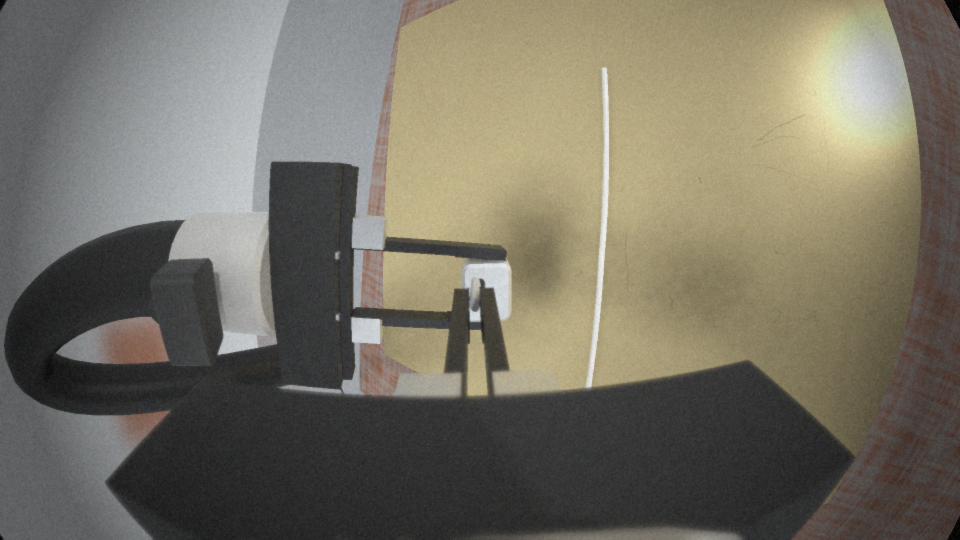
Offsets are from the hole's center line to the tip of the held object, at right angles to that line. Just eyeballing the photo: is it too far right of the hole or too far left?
It's too far left.

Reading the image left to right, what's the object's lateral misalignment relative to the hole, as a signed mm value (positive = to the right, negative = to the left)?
-2.6 mm

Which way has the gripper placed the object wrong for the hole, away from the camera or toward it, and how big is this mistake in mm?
Toward the camera, 4.9 mm.

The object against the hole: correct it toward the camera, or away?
away

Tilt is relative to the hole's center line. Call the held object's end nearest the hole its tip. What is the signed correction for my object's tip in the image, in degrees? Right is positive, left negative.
-2°

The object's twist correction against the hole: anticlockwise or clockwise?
The twist correction is clockwise.

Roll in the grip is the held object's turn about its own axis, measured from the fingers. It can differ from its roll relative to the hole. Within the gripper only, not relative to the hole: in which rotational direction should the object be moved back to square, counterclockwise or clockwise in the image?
Clockwise

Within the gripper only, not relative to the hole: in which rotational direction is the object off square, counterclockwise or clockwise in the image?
Counterclockwise

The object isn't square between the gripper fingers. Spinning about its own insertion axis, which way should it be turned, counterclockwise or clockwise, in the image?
clockwise
